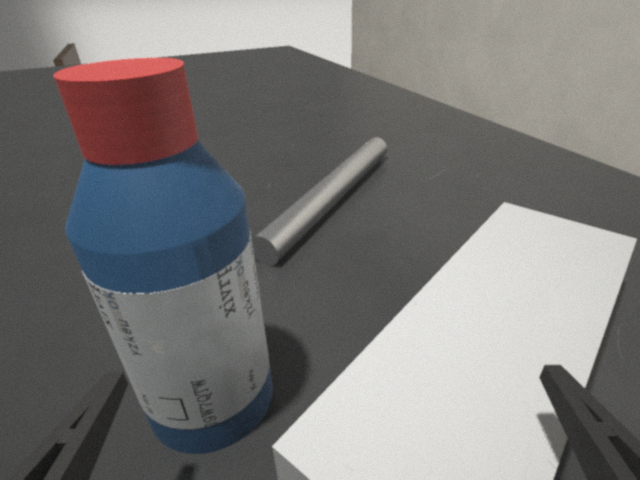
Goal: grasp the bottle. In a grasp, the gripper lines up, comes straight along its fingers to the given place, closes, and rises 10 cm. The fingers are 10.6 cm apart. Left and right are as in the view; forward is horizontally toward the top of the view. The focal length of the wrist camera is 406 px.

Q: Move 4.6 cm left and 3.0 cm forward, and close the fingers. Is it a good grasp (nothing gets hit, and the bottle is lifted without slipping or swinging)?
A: Yes

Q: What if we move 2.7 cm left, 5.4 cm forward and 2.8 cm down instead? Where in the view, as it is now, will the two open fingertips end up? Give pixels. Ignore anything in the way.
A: (131, 313) and (392, 308)

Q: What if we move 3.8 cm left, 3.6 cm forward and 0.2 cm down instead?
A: (57, 294) and (374, 288)

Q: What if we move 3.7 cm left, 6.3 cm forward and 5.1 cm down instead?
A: (132, 337) and (365, 333)

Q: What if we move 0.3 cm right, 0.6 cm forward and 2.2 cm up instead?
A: (122, 296) and (567, 287)

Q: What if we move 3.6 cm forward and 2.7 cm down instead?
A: (187, 343) and (477, 338)

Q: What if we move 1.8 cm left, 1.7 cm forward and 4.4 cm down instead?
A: (131, 422) and (434, 417)

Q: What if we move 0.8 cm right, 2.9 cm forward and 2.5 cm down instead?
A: (202, 354) and (507, 349)
